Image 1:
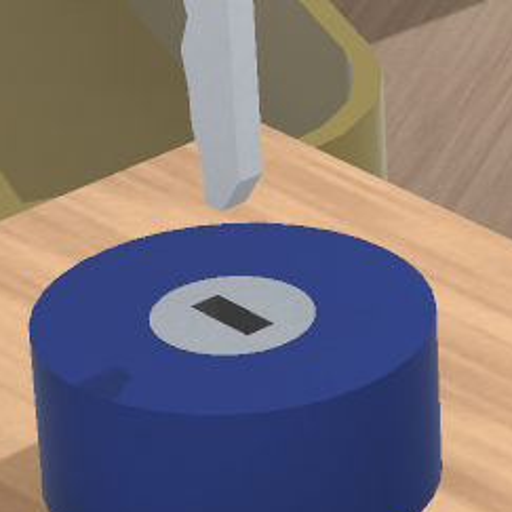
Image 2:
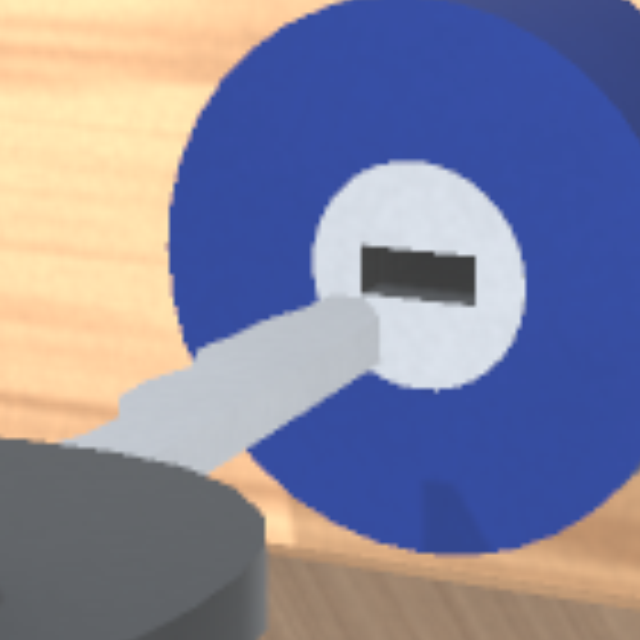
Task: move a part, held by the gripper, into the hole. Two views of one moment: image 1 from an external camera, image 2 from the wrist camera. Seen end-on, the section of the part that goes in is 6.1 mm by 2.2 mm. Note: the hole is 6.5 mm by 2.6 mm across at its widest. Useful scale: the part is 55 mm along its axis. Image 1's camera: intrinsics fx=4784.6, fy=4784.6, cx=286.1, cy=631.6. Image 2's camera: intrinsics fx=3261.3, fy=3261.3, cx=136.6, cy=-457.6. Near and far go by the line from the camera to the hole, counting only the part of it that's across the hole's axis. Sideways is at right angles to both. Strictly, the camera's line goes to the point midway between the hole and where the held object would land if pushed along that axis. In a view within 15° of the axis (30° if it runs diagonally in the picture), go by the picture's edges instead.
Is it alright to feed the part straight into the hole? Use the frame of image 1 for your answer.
Yes. It's lined up and straight, so slide it straight in.

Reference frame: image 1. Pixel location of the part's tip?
[225, 202]

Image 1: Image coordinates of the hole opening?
[232, 315]

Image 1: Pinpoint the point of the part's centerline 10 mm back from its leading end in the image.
[217, 74]

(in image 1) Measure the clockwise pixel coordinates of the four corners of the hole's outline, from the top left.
[189, 306], [217, 294], [275, 323], [247, 336]

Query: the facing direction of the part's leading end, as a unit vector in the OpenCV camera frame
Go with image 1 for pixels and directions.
[0.05, 0.85, 0.52]

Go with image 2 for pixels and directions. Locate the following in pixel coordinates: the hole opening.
[417, 275]

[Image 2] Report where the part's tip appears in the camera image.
[348, 318]

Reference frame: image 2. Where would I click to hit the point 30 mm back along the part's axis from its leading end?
[57, 493]

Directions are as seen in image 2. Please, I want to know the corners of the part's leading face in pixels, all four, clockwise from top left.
[331, 294], [364, 298], [365, 342], [332, 338]

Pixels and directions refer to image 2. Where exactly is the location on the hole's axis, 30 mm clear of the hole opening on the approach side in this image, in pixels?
[157, 431]

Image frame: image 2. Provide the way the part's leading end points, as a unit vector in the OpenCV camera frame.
[0.47, -0.04, 0.88]

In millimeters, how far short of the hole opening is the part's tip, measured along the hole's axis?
9.2 mm

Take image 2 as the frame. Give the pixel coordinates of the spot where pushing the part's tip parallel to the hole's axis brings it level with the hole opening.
[418, 275]

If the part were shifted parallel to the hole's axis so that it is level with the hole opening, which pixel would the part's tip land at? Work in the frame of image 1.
[232, 315]
